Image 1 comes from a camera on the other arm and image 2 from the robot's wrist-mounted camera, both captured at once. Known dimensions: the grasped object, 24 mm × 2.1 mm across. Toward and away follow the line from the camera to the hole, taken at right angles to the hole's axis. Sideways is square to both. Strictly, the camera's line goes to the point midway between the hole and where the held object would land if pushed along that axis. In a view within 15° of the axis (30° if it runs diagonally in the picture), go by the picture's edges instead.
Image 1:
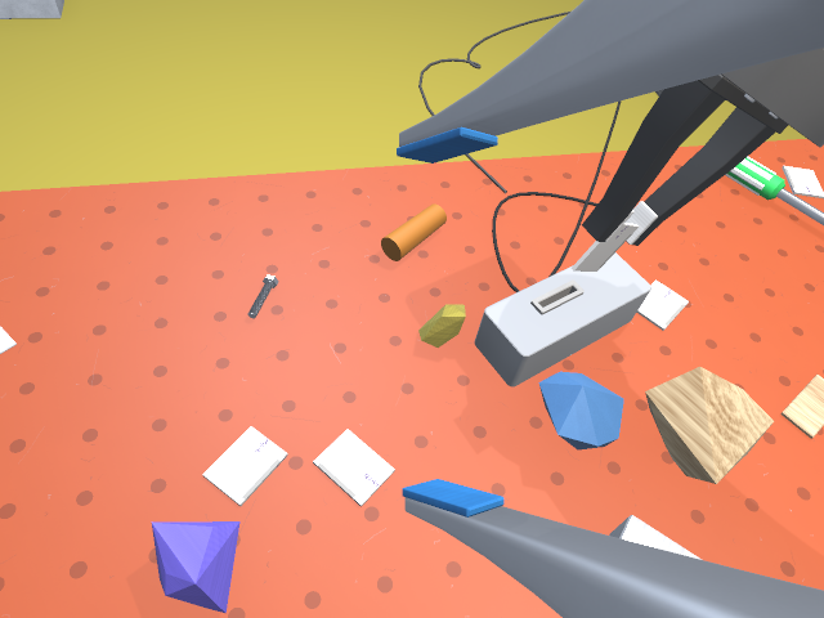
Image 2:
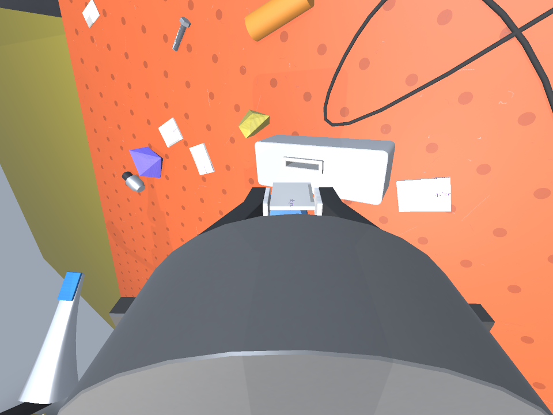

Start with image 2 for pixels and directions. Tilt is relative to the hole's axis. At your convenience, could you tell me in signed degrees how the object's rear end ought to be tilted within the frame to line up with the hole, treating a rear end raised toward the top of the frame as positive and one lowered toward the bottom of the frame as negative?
+18.8°
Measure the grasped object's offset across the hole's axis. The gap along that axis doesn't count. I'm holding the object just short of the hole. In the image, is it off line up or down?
down
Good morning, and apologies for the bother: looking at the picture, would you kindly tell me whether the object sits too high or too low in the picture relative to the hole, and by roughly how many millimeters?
Too low, by 6.6 mm
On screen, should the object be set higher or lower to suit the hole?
higher
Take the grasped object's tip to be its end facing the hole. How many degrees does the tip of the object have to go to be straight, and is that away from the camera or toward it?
21.3°, toward the camera
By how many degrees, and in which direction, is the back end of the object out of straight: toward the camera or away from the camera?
21.3°, toward the camera
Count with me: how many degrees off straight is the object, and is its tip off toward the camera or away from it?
21.3 degrees, away from the camera.
